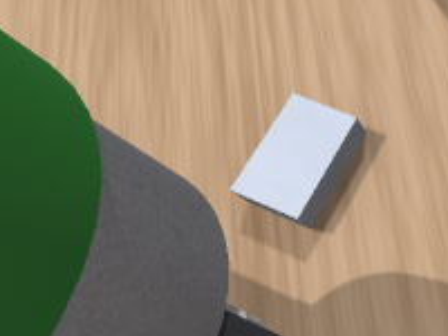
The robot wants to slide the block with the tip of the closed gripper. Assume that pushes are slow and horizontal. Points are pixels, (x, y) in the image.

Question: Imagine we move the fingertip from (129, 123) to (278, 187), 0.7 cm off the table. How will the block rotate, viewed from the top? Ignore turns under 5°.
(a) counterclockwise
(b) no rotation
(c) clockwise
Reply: a
